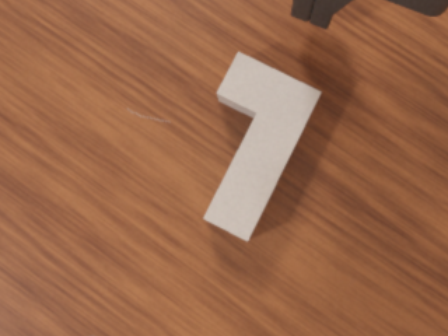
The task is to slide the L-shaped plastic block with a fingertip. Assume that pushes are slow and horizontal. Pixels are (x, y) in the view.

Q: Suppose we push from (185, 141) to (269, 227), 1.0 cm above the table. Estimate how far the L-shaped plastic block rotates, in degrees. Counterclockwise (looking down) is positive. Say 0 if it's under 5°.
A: 42
